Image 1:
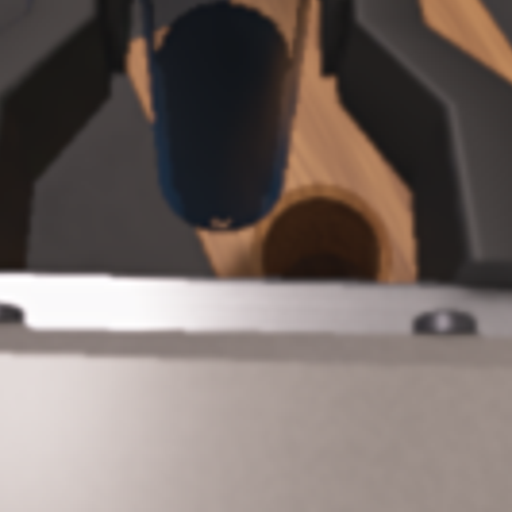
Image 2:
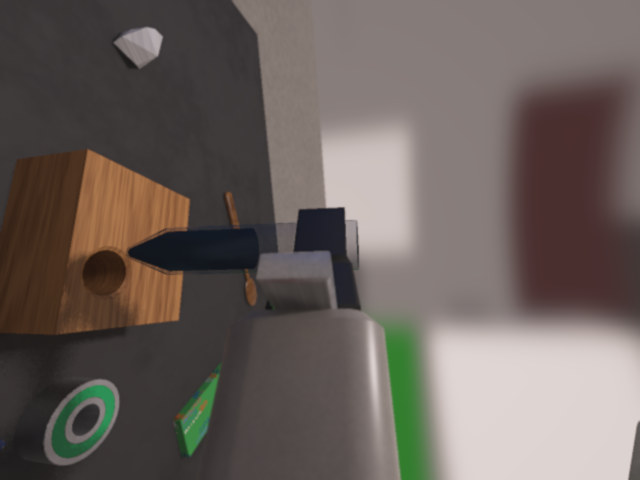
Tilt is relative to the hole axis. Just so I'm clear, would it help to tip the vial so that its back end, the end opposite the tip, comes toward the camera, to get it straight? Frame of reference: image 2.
Yes

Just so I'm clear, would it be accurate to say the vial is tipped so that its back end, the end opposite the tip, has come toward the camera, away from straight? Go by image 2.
No

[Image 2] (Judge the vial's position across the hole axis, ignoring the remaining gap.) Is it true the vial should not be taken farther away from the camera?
No

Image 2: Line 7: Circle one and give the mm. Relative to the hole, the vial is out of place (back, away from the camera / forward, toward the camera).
Forward, toward the camera, 13.9 mm

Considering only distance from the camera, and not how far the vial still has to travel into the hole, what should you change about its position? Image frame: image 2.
Move it farther from the camera

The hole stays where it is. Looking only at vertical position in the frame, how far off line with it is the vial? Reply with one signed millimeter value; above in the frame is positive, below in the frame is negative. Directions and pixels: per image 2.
+9.1 mm

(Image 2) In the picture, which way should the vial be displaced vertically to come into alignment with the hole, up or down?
Down

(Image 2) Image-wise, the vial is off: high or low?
High
